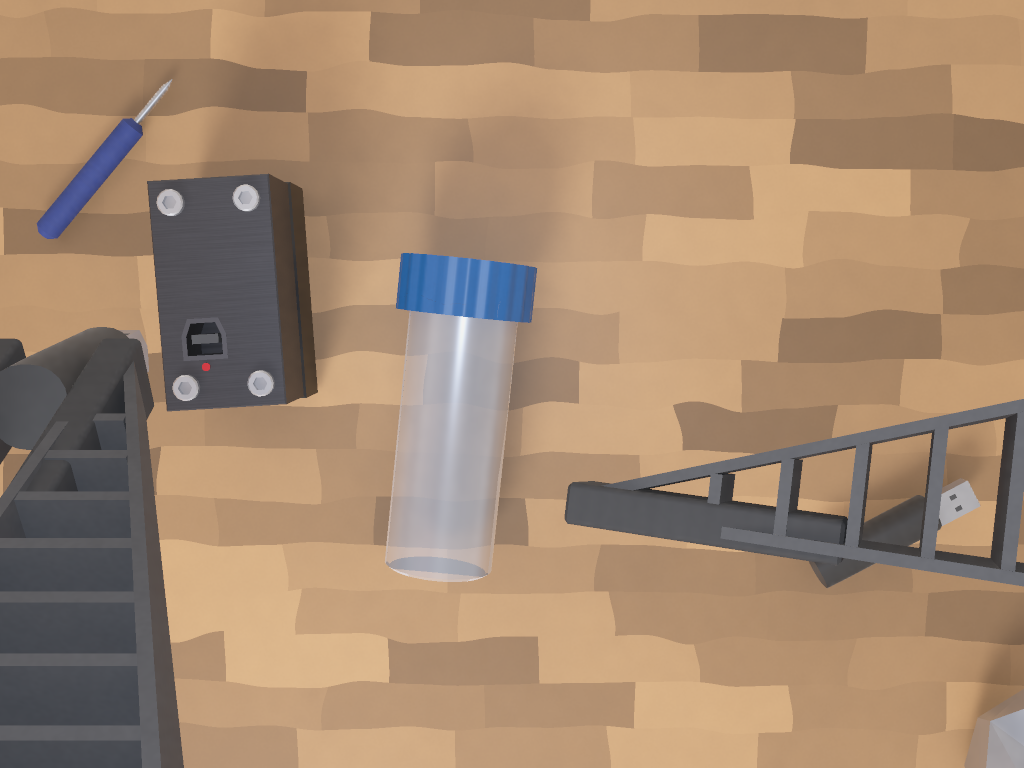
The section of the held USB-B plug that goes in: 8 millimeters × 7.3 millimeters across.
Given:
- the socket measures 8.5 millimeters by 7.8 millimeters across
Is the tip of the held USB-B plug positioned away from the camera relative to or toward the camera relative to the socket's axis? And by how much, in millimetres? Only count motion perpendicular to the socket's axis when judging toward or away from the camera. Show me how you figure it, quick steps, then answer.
Tip at (124, 350), socket at (204, 339)
Gap along the axis ≈ 72.1 mm
Pushed straight in, it lands at (231, 336)
Its miss has a component of 27.0 px toward the camera
Scale that way ≈ 4.17 px/mm
Offset = 27.0 / 4.17 = 6.5 mm
Final answer: 6.5 mm toward
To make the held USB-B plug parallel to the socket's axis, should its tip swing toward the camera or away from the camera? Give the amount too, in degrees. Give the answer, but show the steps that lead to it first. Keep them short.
If it were straight, the held USB-B plug would be seen about 20° from end-on
It's seen about 17° from end-on
Its back end leans 20 - 17 = 3° toward the camera, so its tip points away from the camera
Final answer: 3 deg toward
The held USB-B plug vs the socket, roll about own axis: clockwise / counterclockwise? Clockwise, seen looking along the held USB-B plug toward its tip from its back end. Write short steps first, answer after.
Across its tip, its midline runs from (123, 329) to (125, 371)
Matched to the socket, that would run from (121, 329) to (127, 371)
So it's rolled about 3° clockwise
Final answer: clockwise
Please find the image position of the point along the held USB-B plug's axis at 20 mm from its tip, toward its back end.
(90, 370)
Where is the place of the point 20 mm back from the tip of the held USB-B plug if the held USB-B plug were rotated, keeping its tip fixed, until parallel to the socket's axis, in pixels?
(78, 356)
